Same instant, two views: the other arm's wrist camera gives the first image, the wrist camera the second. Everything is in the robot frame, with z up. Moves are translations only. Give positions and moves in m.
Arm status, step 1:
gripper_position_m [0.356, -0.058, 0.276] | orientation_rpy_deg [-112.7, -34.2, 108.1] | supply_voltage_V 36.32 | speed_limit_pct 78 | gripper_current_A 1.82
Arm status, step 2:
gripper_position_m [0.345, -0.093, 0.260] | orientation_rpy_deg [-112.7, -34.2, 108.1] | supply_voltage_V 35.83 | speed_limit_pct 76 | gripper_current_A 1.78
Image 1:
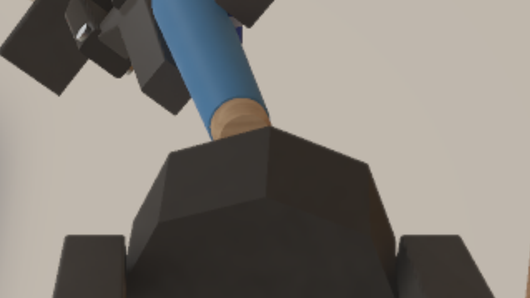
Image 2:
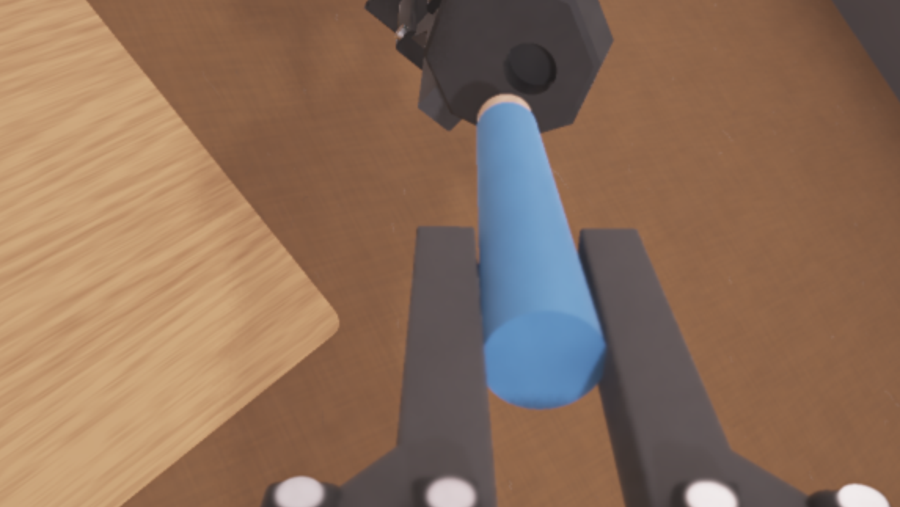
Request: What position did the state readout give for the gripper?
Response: [0.345, -0.093, 0.260]
